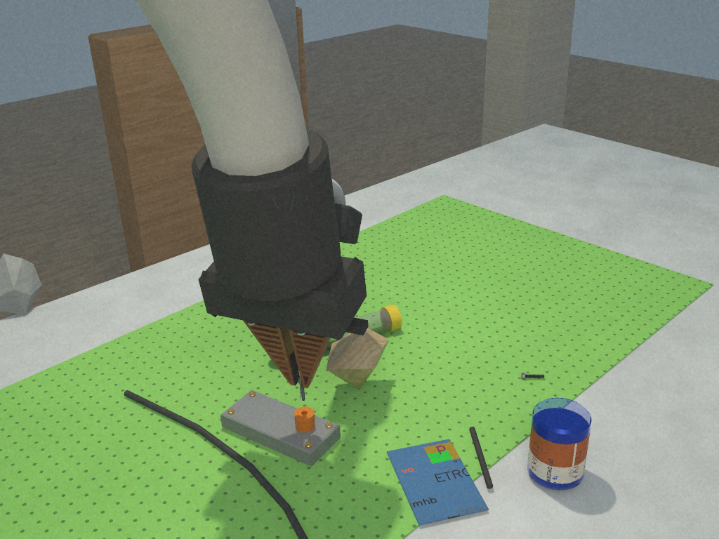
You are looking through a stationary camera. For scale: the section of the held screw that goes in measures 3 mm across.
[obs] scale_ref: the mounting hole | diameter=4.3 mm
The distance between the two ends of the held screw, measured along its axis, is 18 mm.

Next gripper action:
It's lined up and straight, so push it straight in.
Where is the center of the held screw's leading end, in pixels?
[302, 399]
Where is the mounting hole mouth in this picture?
[304, 412]
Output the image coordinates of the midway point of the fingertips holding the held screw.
[301, 382]
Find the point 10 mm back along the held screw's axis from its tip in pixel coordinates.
[302, 388]
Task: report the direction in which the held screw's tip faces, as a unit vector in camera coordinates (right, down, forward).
[0.03, 0.89, 0.46]
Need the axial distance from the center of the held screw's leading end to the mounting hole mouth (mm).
11.0 mm
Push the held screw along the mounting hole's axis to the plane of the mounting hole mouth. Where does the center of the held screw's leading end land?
[303, 412]
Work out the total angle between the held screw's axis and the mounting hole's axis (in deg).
0°
